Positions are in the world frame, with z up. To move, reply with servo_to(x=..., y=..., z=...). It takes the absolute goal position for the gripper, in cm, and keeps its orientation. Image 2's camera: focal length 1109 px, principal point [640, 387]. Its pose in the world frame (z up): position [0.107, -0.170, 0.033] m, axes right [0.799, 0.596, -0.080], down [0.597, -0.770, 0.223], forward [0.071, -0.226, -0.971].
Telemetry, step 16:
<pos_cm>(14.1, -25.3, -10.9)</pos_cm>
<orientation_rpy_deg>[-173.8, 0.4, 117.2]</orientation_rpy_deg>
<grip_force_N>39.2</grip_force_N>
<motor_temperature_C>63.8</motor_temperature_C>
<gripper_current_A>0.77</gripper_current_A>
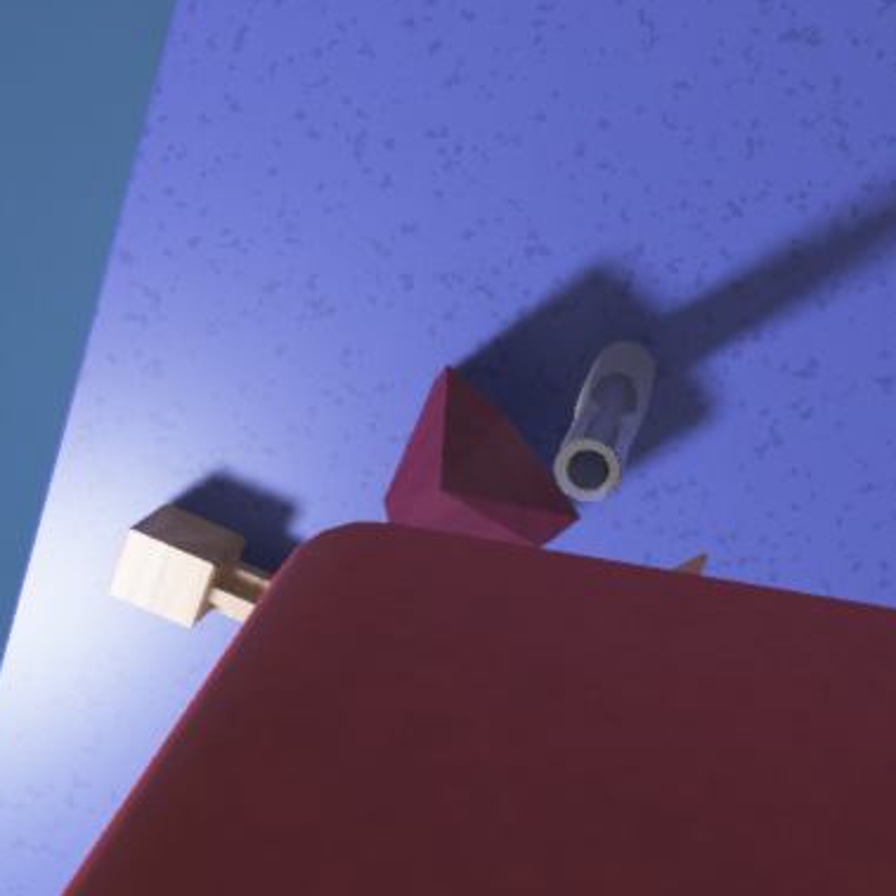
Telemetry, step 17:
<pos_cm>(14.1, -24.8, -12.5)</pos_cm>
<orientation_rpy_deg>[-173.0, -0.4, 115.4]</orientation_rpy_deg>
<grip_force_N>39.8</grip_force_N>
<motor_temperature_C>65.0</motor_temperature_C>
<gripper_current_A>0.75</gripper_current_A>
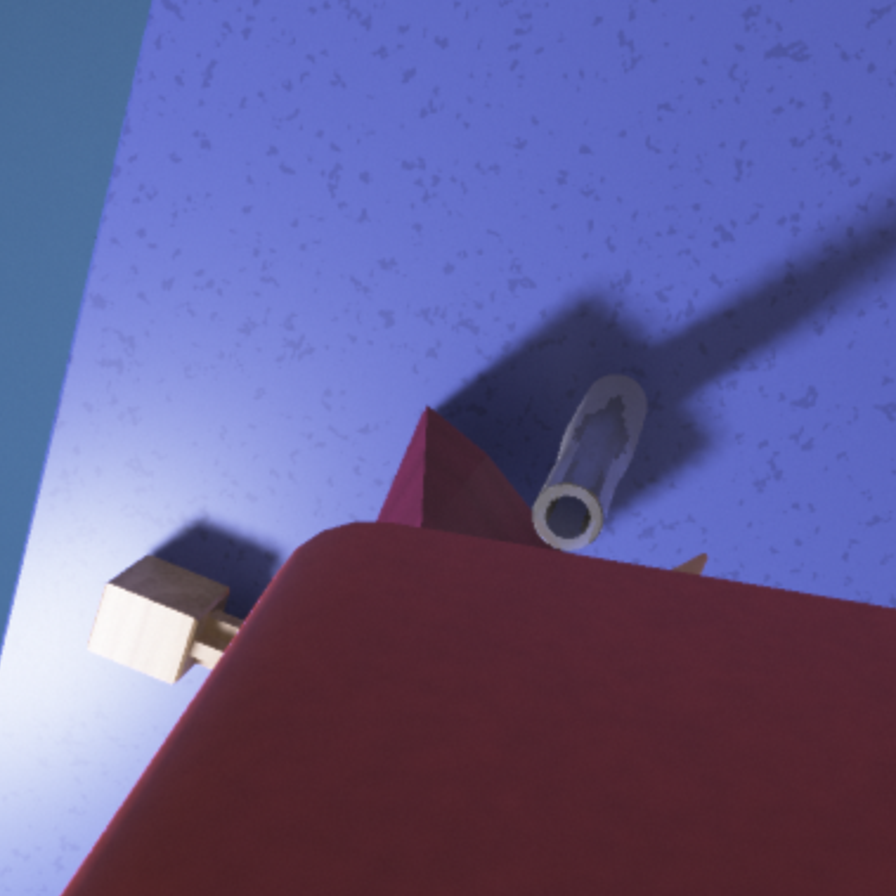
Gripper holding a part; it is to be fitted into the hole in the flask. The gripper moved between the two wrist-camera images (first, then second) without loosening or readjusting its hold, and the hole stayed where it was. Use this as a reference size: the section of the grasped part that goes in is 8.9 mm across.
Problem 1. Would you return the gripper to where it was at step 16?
servo_to(x=14.1, y=-25.3, z=-10.9)
